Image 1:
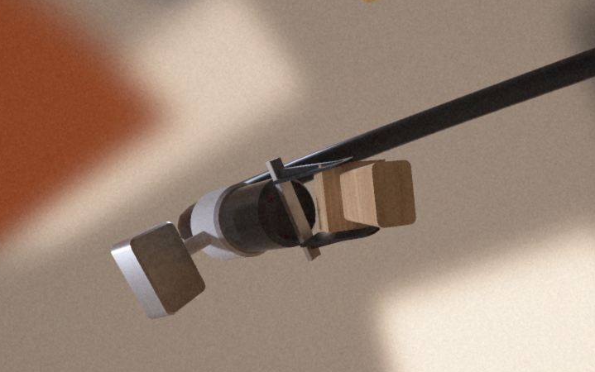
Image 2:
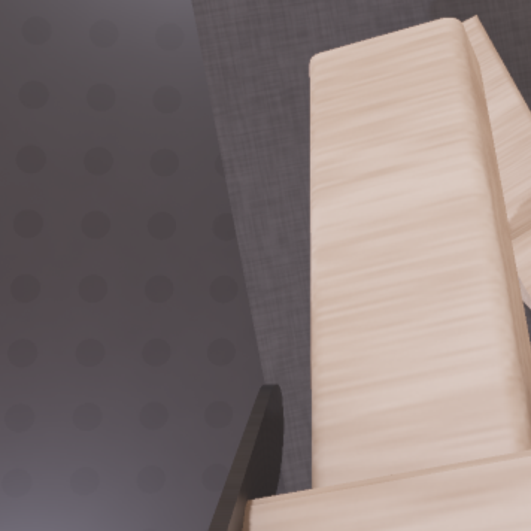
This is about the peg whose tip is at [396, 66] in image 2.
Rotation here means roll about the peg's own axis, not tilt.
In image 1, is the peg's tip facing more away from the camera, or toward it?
toward
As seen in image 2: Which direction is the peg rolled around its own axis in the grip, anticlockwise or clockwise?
anticlockwise
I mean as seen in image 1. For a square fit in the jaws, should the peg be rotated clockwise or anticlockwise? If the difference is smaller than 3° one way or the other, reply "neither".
anticlockwise
